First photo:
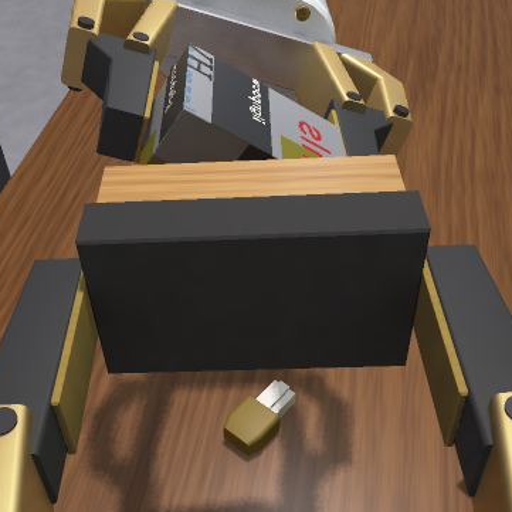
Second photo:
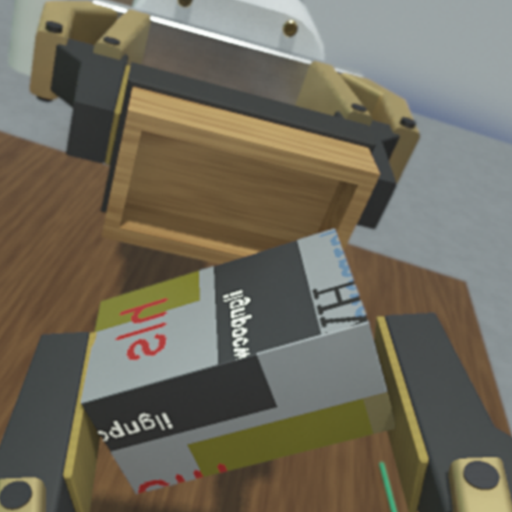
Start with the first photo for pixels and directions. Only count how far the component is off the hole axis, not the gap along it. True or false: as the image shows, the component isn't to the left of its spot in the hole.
False
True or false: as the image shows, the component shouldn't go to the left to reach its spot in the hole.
True
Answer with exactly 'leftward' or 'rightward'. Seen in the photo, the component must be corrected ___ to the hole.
rightward
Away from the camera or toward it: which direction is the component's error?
Away from the camera.
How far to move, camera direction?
9 mm toward the camera.
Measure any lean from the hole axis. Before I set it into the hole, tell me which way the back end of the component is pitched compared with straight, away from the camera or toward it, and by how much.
Toward the camera by 3°
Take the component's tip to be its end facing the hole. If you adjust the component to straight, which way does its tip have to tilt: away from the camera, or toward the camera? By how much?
Toward the camera, 3 degrees
